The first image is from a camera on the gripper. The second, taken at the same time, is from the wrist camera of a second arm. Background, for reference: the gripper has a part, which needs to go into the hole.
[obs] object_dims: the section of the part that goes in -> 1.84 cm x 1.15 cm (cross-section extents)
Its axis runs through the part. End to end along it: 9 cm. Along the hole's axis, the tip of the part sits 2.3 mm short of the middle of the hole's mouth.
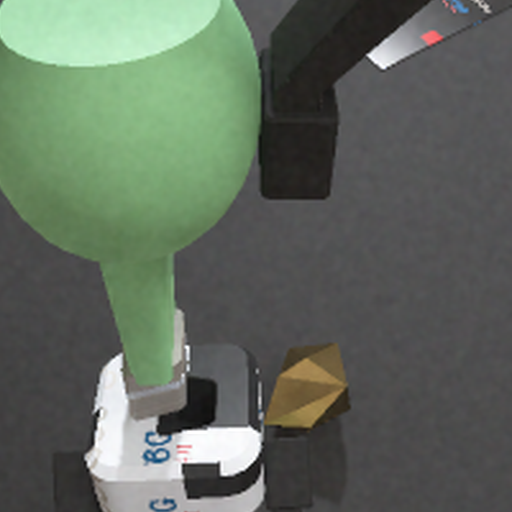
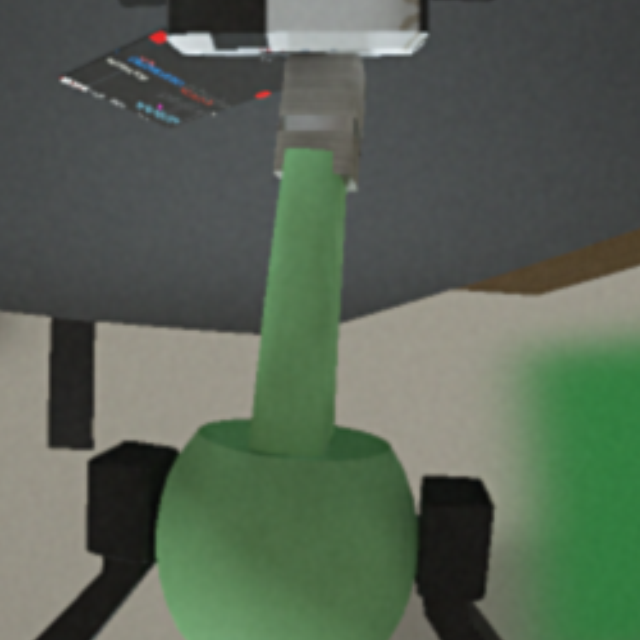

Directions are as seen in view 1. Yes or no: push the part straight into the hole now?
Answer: No. Tilt the part's back end 17 deg further from the camera, pivoting on its tip. Shift the part 5 mm to the right and 5 mm nearer to the camera. Then push it straight in.
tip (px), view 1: (160, 384)
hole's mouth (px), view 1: (187, 402)
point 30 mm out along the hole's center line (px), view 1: (167, 284)
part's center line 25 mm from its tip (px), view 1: (149, 312)
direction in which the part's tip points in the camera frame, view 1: [-0.02, 0.55, 0.84]
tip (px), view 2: (327, 67)
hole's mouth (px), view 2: (287, 52)
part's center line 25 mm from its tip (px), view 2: (311, 230)
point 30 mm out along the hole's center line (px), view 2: (290, 250)
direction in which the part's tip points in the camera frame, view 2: [0.08, -0.98, 0.16]
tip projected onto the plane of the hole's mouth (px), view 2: (327, 52)
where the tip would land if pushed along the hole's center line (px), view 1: (161, 392)
